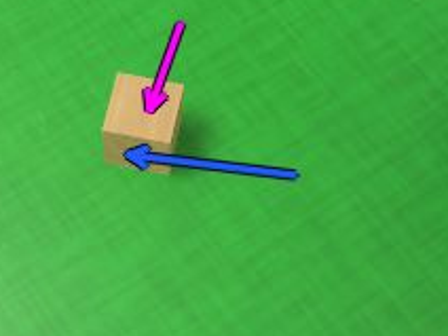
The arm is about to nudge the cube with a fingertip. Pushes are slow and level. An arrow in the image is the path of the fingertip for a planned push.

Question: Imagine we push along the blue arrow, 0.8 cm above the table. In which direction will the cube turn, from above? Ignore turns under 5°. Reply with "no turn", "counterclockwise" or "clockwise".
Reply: clockwise
